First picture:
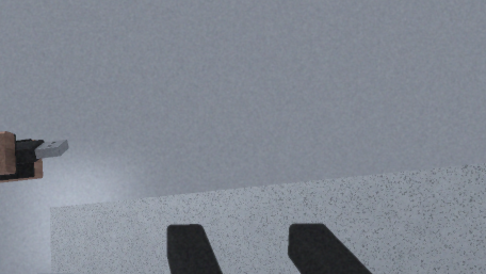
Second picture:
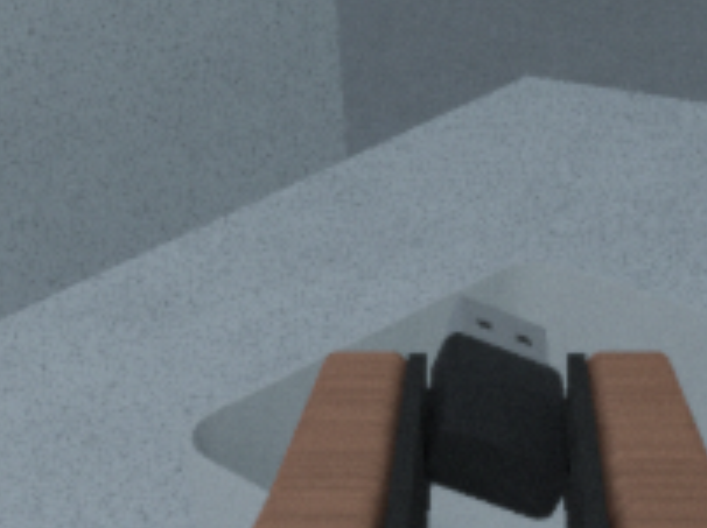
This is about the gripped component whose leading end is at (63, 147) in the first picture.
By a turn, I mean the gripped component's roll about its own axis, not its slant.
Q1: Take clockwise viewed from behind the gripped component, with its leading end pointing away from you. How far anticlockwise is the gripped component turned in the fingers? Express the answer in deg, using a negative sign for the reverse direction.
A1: -23.9

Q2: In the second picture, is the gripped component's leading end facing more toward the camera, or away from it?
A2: Away

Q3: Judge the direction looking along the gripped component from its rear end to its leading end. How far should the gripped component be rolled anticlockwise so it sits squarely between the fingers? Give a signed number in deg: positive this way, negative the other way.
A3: 23.9
